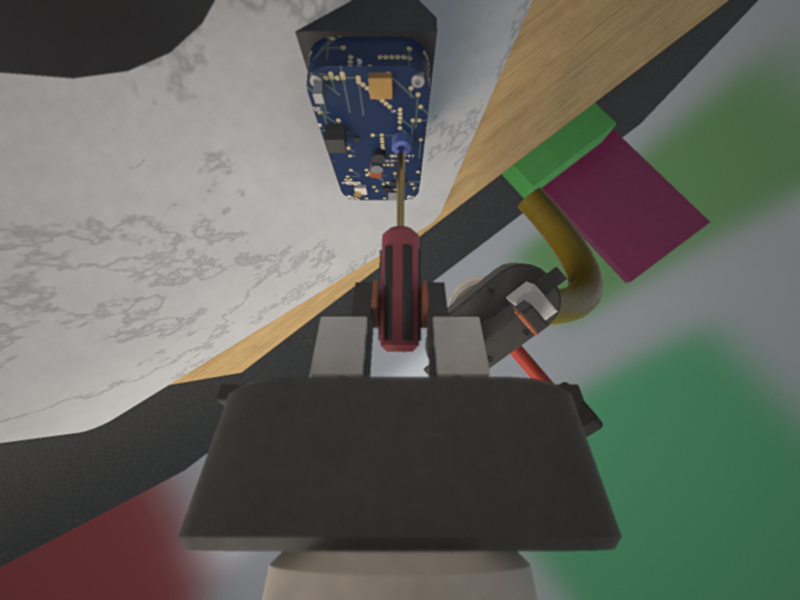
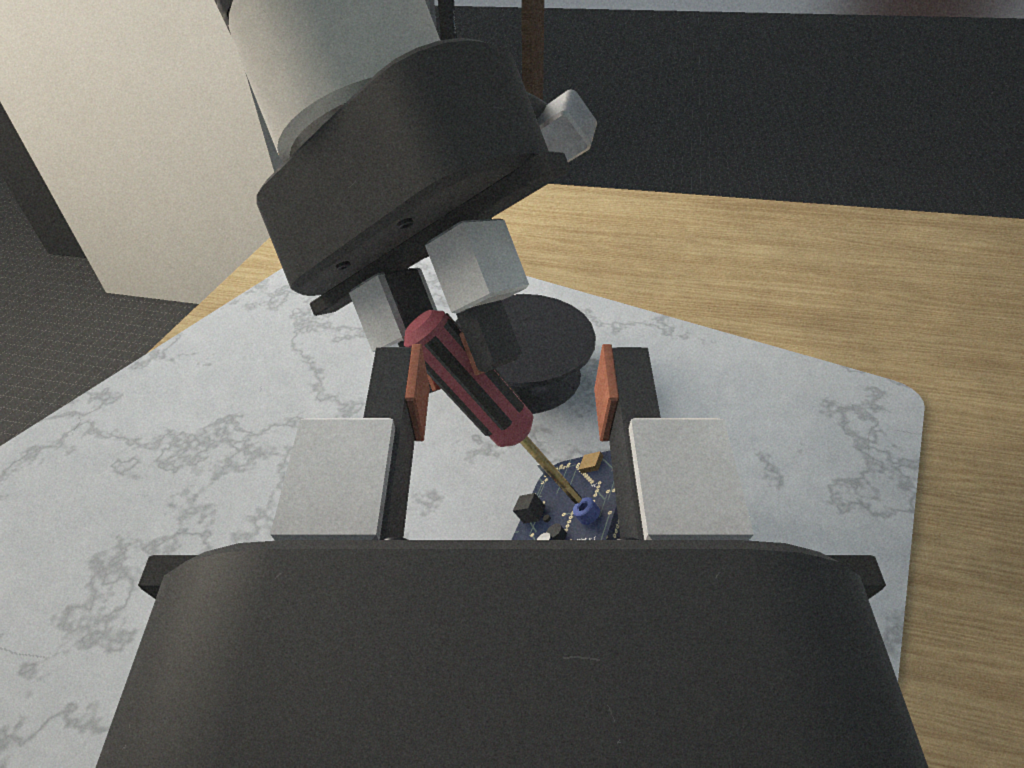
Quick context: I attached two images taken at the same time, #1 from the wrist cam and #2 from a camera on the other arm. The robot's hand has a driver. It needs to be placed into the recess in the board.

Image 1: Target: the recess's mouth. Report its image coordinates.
(401, 149)
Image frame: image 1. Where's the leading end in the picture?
(400, 153)
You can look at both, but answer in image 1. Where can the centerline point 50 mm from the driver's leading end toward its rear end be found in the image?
(400, 249)
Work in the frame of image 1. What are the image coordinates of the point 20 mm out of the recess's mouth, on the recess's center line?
(401, 184)
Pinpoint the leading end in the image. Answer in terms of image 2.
(578, 500)
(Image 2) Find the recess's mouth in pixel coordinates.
(582, 506)
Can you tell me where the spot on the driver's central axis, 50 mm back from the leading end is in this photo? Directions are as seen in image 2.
(503, 417)
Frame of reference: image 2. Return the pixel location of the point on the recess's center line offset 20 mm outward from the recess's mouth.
(555, 472)
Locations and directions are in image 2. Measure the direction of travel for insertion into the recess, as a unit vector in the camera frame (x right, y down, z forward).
[0.57, 0.73, 0.37]
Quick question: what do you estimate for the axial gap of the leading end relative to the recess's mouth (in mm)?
2.8 mm
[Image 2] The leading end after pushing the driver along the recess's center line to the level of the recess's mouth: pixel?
(582, 505)
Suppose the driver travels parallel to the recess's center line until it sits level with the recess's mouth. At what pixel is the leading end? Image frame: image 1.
(400, 148)
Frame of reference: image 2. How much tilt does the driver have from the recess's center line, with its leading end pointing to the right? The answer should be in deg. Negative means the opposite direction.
3
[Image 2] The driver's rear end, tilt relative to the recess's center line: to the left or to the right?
left
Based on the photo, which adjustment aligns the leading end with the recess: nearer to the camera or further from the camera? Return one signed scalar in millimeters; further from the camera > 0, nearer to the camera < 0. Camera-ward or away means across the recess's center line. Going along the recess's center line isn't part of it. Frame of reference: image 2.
-0.6
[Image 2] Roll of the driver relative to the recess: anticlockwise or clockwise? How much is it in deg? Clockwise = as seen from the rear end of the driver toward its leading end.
Unclear from this view: somewhere between 22° clockwise and 12° anticlockwise. A closer look or another angle would help.
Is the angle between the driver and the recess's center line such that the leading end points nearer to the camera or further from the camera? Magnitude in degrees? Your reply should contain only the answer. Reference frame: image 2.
further, 2°
